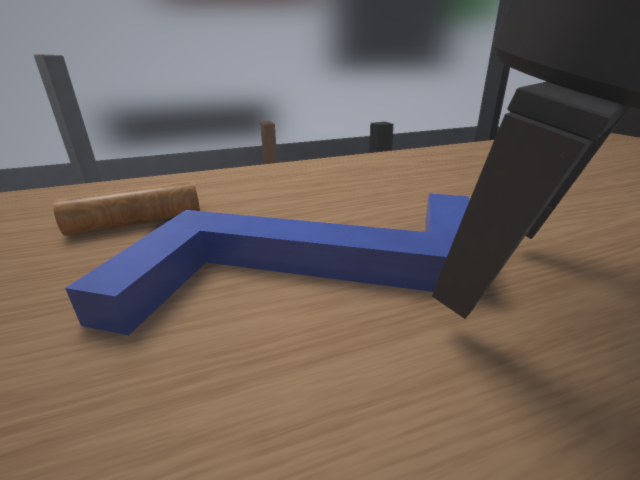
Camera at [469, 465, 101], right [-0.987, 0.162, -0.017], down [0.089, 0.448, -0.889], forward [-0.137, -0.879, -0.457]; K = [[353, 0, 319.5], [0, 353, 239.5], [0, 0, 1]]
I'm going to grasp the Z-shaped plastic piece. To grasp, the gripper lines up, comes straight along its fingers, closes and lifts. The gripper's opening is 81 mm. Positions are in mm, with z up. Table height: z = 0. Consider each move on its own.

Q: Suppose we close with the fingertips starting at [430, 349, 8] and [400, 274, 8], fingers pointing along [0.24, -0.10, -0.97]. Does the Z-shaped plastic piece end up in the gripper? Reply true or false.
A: true

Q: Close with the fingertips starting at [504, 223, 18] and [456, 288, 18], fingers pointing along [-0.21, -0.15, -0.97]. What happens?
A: A finger hits the Z-shaped plastic piece on the way in.

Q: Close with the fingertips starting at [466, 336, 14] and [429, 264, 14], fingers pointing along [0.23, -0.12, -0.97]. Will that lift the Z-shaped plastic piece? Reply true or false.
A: true

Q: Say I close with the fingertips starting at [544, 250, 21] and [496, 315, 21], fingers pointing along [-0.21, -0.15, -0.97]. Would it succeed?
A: No.

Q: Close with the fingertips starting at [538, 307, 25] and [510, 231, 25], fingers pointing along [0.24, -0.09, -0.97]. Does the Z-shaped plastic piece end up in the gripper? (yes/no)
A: no

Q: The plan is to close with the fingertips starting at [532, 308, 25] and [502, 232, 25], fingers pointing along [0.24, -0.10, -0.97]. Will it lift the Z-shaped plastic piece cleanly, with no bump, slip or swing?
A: No

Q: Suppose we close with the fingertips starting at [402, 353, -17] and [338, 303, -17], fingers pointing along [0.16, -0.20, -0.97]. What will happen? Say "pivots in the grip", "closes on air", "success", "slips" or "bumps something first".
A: bumps something first
